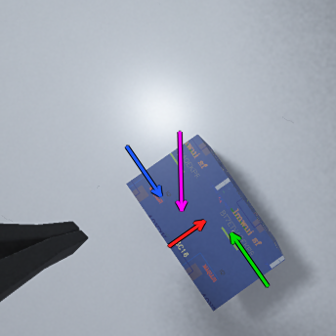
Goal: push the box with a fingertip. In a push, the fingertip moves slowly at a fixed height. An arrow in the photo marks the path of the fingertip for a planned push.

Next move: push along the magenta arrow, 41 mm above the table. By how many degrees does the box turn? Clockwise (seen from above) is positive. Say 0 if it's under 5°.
-20
